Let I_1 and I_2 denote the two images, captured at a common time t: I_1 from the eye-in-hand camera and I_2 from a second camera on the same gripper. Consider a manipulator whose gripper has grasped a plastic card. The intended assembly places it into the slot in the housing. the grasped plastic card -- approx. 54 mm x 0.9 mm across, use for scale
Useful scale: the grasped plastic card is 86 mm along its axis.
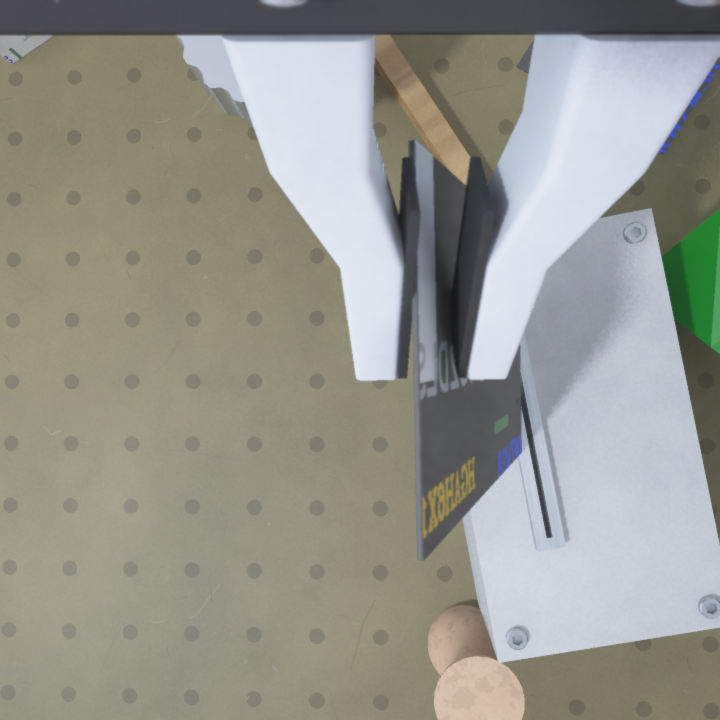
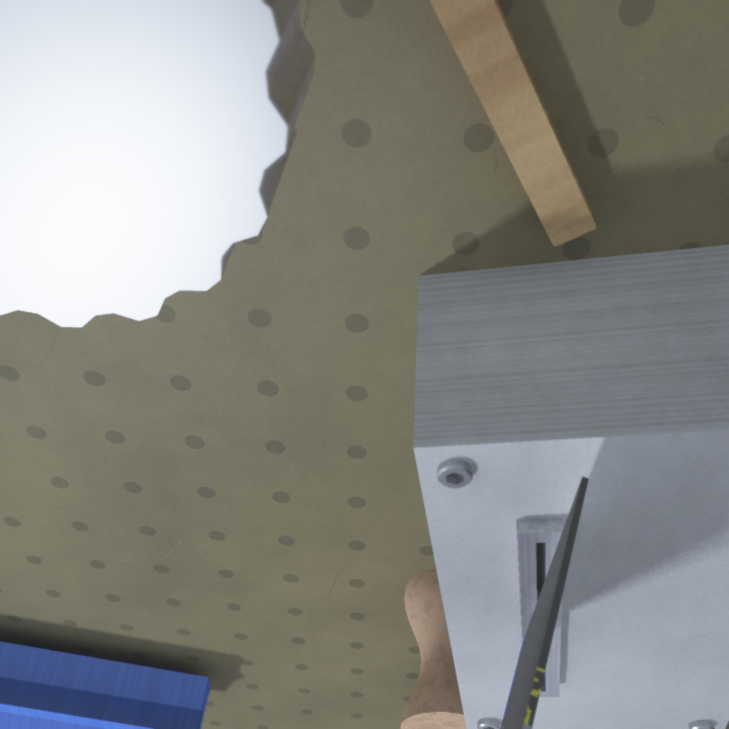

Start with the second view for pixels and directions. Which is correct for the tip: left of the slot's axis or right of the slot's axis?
Right
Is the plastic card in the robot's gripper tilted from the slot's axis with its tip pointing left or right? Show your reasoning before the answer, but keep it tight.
Tip at [550, 573]
20 mm back along its center line: [520, 693]
If it were straight, that would be at [567, 701]
The difference has a component of 46.2 px left
At about 7.22 px/mm, that's 46.2 / 7.22 = 6.4 mm
Its back end leans asin(6.4 / 20) = 19° that way, so its tip points right
Answer: Right
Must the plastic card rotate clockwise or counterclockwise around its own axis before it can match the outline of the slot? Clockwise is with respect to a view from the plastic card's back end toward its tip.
Counterclockwise
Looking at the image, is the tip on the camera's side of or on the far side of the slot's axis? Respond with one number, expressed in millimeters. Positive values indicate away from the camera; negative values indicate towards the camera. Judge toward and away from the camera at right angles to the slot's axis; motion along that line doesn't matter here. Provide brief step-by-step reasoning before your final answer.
Tip at [550, 573], slot at [541, 627]
Gap along the axis ≈ 1.8 mm
Pushed straight in, it lands at [548, 563]
Its miss has a component of 63.0 px towards the camera
Scale that way ≈ 3.0 px/mm
Offset = 63.0 / 3.0 = 21.0 mm
Answer: -21.0
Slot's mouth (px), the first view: [528, 428]
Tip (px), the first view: [518, 343]
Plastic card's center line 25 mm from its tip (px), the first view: [500, 344]
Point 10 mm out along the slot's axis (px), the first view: [536, 431]
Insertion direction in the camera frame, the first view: [0.06, 0.03, 1.00]
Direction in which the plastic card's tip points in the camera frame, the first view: [0.37, -0.04, 0.93]
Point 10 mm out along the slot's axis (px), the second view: [548, 682]
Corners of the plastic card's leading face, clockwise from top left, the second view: [580, 481], [587, 483], [528, 640], [523, 638]
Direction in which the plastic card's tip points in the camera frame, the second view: [0.39, -0.66, 0.64]
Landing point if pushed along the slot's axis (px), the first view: [517, 343]
